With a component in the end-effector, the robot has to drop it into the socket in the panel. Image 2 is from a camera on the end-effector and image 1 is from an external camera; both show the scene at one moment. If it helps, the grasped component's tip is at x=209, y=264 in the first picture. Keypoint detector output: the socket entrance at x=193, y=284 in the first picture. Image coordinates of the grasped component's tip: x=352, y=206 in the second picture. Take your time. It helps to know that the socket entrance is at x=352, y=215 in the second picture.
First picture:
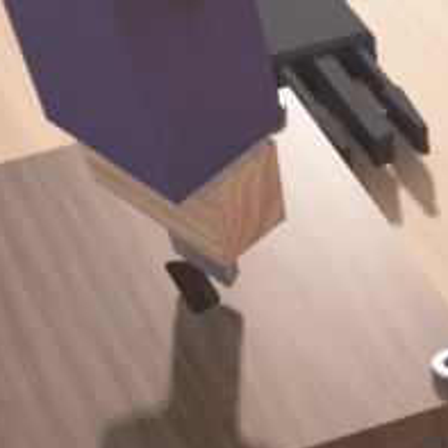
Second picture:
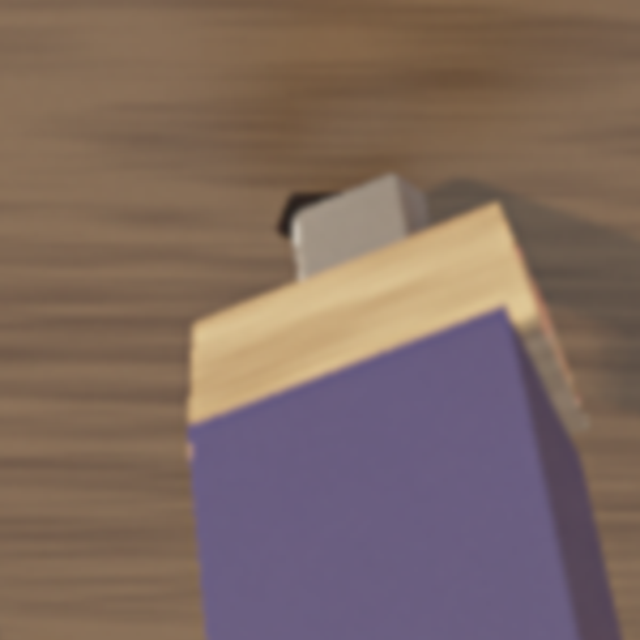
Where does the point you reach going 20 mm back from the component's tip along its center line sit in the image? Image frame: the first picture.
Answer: x=176, y=157
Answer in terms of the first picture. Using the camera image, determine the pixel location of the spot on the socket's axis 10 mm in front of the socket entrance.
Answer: x=183, y=224
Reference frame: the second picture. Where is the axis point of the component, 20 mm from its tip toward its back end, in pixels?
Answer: x=380, y=380
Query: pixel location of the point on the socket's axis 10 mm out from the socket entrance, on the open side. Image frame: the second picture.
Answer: x=349, y=285
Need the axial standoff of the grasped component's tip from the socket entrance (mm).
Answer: 2.7
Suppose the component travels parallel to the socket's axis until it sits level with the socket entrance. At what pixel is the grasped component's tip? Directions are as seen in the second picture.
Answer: x=353, y=187
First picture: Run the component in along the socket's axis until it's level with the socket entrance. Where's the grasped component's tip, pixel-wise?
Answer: x=212, y=279
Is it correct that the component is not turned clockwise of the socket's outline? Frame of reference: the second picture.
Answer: Yes
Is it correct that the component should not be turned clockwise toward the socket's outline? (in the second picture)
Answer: No
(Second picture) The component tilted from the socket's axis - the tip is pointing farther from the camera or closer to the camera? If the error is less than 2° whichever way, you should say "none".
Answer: Closer
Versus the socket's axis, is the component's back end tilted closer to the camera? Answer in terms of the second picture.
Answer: No
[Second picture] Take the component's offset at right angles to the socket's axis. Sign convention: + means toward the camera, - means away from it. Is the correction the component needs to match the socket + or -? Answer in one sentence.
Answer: The correction is -.
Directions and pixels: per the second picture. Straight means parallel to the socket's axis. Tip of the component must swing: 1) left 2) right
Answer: 2
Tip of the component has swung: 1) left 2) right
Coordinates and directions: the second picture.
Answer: 1
